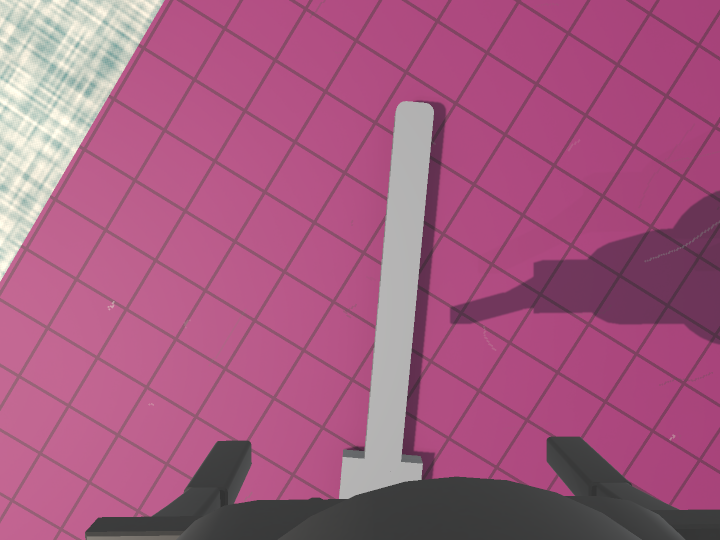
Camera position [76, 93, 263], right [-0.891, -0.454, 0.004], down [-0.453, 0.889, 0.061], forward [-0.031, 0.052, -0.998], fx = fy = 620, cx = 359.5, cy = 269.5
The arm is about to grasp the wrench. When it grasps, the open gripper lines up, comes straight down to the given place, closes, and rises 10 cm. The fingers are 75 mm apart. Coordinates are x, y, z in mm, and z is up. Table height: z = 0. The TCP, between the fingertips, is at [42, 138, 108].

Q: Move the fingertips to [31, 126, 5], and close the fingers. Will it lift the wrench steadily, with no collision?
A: Yes

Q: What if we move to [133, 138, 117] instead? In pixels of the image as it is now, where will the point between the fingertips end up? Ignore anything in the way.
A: [57, 293]

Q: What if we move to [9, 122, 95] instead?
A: [528, 435]

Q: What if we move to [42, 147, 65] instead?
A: [378, 427]

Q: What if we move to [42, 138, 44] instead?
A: [386, 388]
